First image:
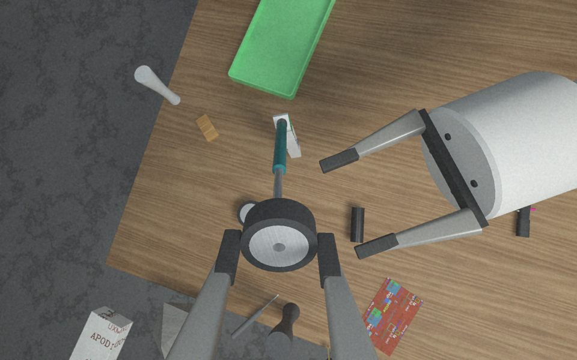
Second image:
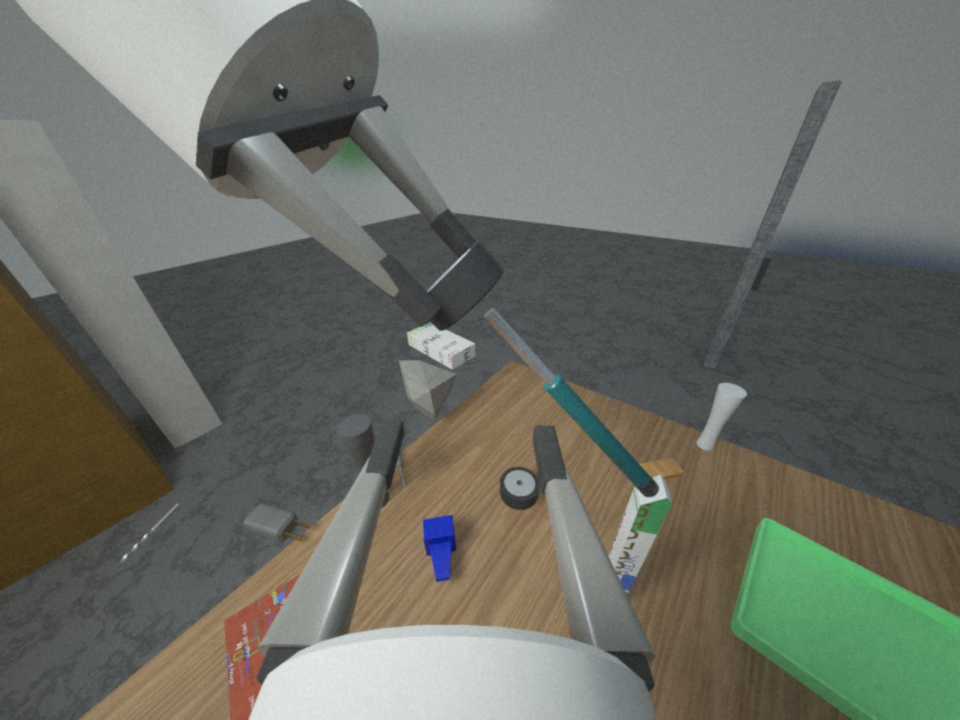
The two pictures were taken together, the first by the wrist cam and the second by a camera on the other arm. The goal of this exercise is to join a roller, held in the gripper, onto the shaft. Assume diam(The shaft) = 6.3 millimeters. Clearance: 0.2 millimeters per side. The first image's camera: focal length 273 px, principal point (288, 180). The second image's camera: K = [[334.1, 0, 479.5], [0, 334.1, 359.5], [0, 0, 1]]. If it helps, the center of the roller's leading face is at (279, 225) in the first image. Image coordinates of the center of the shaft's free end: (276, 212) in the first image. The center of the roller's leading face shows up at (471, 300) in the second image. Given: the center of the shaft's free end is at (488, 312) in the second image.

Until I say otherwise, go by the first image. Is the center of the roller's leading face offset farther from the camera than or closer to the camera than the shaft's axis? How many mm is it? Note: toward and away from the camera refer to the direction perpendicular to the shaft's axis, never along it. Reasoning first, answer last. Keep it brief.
The first image: leading end at (279, 225), shaft at (276, 212)
The second image: leading end at (471, 300), shaft at (488, 312)
Let g be the gap along the axis, d the offset away from the first image's camera, and s the offset to the right in the first image
s ≈ 2.3 mm
In the first image it looks 7.0 mm out along the axis: 0.64 g + 0.77 d - 0.01 s = 7.0
In the second image it looks 9.3 mm out along the axis: 0.98 g + 0.13 d - 0.15 s = 9.3
Solving: g = 9.7 mm, d = 1.1 mm
Answer: 1.1 mm farther

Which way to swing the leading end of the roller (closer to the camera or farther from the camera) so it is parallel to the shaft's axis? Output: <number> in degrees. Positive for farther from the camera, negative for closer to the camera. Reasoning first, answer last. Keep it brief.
If it were straight, the roller would be seen about 43° from end-on
It's seen about 43° from end-on
Its back end leans 43 - 43 = 0°
Answer: 0
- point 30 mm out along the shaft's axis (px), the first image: (274, 250)
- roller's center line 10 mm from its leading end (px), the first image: (279, 238)
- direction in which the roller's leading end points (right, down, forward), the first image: [0.00, -0.56, 0.83]
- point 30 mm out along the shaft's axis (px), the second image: (443, 263)
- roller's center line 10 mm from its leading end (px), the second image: (456, 284)
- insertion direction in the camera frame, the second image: [0.67, 0.69, 0.28]
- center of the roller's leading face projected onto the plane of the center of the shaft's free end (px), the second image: (485, 316)
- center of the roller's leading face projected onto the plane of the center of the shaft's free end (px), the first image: (280, 213)
